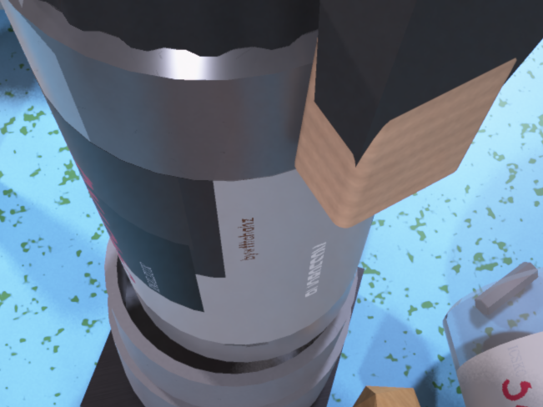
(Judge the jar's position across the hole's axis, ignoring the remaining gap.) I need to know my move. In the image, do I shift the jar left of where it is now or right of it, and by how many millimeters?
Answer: Left of it, 3 mm
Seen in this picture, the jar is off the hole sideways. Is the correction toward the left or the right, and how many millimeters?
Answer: Toward the left, 3 mm
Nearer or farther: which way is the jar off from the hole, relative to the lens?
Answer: Farther
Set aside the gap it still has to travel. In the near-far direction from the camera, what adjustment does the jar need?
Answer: Move it nearer the camera.
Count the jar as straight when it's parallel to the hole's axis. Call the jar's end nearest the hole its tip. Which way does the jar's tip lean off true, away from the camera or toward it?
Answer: Away
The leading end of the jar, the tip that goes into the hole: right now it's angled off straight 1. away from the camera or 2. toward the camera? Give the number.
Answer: 1
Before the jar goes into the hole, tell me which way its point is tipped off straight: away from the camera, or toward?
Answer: Away
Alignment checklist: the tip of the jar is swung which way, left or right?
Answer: right
